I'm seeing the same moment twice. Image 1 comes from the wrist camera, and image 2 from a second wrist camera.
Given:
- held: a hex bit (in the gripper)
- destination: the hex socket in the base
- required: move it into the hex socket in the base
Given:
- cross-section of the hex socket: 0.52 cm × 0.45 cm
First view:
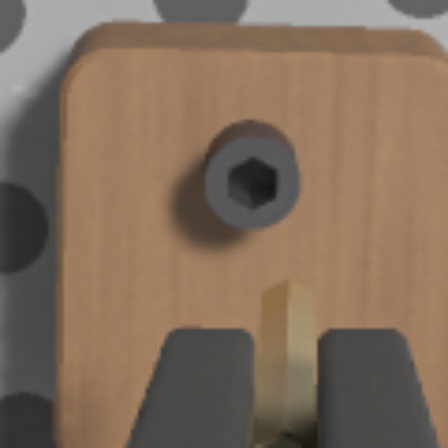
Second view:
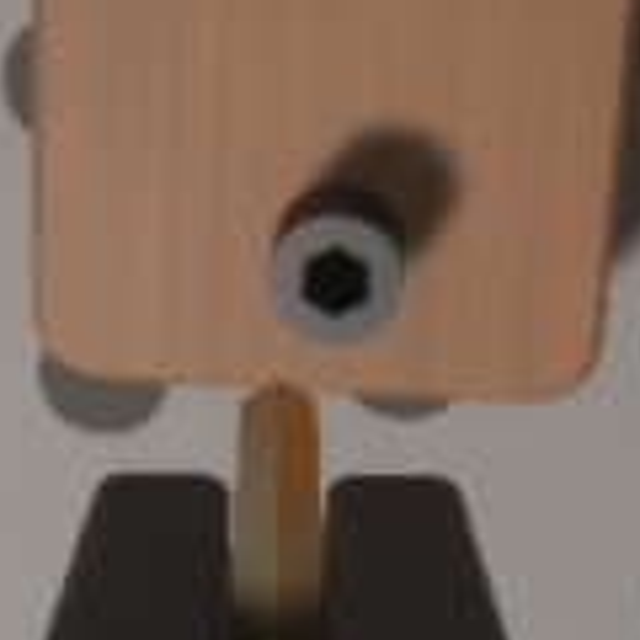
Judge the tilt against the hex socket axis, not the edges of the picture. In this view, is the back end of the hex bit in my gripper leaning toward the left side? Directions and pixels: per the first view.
Yes

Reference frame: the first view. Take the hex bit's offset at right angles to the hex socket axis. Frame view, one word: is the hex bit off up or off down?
down

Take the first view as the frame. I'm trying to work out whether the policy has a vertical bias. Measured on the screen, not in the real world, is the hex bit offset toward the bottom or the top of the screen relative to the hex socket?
Bottom

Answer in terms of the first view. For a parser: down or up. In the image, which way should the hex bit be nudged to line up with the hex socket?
up

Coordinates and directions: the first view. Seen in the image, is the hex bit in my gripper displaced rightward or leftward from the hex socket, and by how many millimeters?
Rightward, 2 mm

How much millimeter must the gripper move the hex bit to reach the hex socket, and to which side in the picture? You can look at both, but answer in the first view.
2 mm to the left

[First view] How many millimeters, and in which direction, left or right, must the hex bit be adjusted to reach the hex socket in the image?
2 mm, left

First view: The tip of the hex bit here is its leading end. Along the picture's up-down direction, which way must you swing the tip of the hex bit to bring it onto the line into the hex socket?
Downward

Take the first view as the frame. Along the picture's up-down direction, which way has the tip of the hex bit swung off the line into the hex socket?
Upward
